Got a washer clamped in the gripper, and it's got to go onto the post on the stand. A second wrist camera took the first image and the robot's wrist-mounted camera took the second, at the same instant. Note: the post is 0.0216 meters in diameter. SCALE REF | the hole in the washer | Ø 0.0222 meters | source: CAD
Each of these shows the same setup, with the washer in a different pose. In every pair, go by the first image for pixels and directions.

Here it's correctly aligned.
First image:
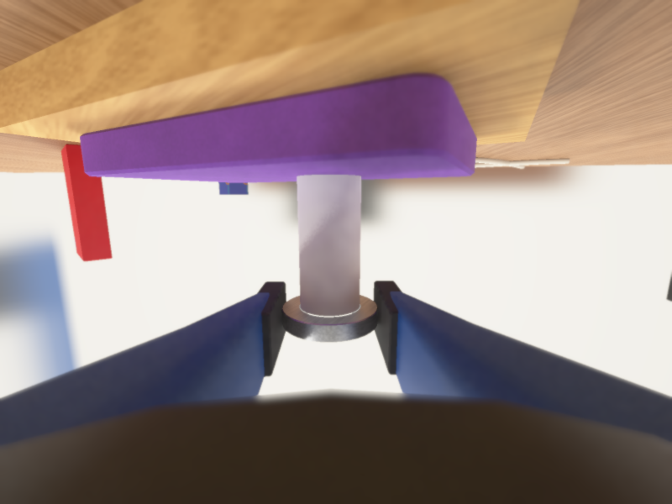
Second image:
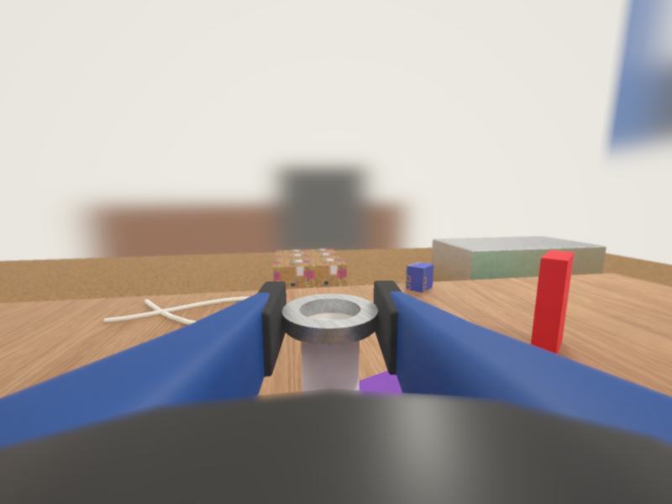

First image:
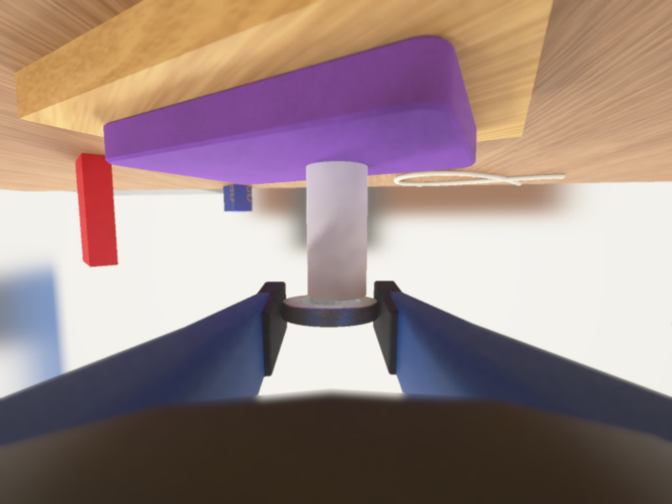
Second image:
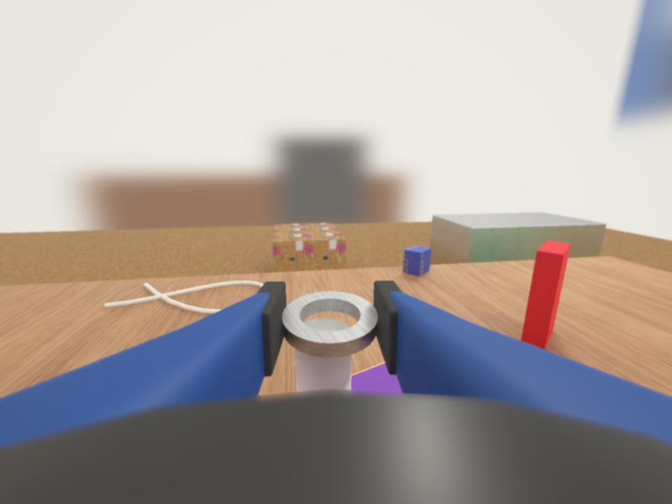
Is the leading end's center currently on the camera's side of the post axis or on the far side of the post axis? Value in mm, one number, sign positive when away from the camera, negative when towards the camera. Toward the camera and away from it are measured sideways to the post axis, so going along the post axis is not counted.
-0.8
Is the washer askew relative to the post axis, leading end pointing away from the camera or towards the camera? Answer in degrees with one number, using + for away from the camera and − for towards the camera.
5
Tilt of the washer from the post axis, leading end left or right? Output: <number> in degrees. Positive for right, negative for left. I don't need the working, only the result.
0

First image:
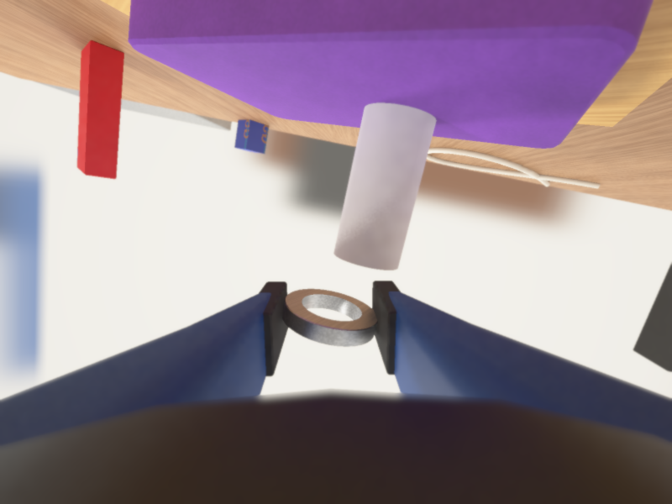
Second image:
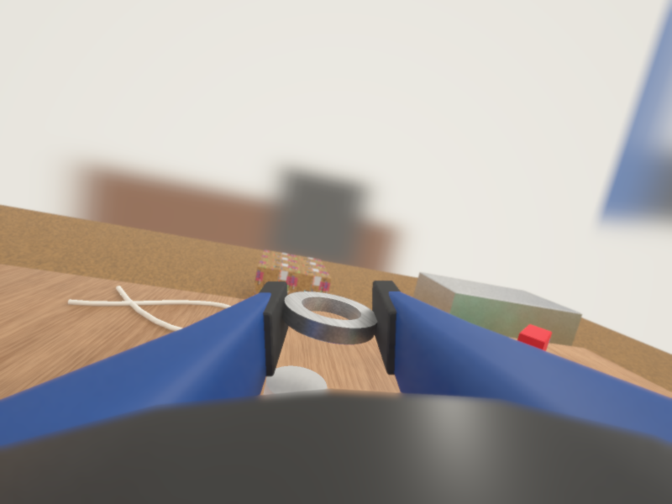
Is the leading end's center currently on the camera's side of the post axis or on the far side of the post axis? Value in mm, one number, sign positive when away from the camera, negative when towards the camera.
6.3
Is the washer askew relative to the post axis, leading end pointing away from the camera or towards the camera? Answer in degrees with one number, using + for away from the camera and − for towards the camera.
0
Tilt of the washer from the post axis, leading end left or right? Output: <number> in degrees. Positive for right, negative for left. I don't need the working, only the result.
1

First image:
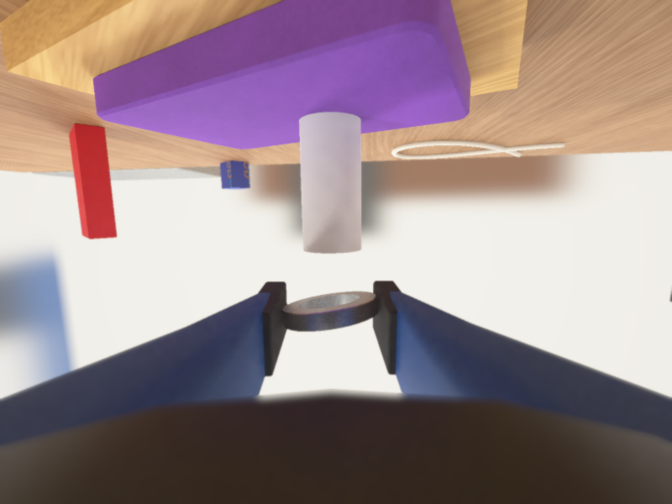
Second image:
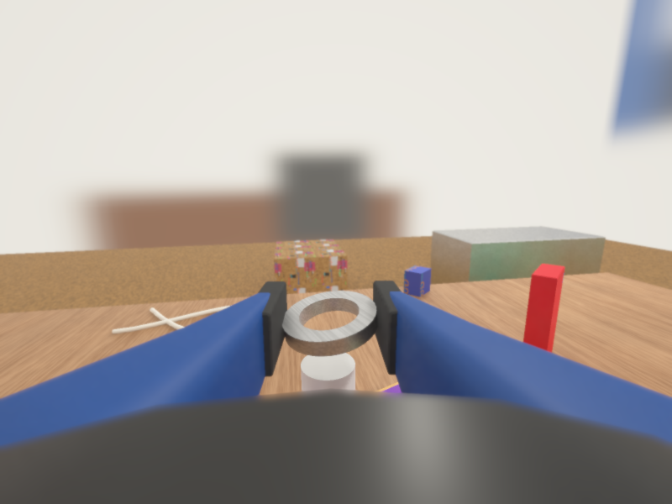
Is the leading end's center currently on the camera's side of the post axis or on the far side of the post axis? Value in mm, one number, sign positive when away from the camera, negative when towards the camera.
-4.9
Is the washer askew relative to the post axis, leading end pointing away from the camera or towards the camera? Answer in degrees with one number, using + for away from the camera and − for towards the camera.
7
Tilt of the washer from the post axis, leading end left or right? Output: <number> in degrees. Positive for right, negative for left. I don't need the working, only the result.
-7
